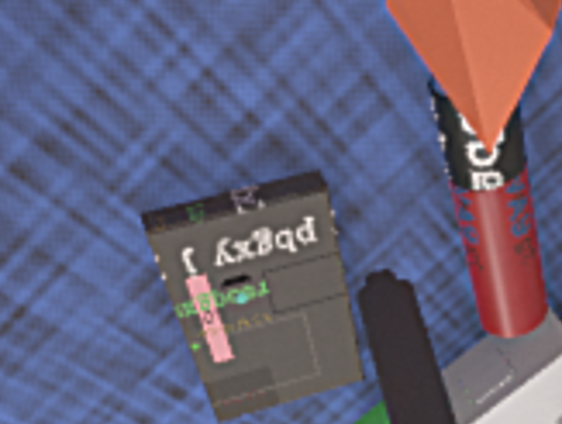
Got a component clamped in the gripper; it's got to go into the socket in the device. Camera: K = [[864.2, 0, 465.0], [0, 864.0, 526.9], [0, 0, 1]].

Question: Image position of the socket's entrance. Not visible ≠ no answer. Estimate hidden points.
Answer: [236, 280]
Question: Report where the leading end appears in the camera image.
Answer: [378, 272]
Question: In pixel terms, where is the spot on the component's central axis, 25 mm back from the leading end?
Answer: [413, 389]
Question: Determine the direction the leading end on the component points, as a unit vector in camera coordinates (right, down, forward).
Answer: [-0.25, -0.81, 0.53]
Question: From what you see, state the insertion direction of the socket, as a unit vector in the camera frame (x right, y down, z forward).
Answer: [-0.36, -0.70, 0.61]
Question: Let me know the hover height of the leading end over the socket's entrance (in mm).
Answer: 22.6 mm
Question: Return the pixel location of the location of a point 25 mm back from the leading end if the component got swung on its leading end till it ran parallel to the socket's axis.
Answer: [434, 367]
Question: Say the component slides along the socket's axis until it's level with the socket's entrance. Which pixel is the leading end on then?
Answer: [338, 203]
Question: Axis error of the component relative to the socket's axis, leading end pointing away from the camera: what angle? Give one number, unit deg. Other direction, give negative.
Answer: -6
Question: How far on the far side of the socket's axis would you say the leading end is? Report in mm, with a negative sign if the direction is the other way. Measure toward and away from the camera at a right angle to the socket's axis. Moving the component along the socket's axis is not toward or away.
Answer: -5.3
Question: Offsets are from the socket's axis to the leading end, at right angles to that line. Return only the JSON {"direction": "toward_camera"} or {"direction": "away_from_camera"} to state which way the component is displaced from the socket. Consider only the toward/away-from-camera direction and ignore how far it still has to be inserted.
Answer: {"direction": "toward_camera"}
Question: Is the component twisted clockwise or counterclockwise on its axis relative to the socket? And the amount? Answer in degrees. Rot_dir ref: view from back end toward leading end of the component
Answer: Can't tell exactly from this view: somewhere between 27° clockwise and 5° counterclockwise. I'd look again from closer, or from another side.
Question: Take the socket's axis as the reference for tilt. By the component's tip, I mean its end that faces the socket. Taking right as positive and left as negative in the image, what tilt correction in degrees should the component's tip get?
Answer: -9°
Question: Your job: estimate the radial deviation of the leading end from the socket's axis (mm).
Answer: 22.4 mm
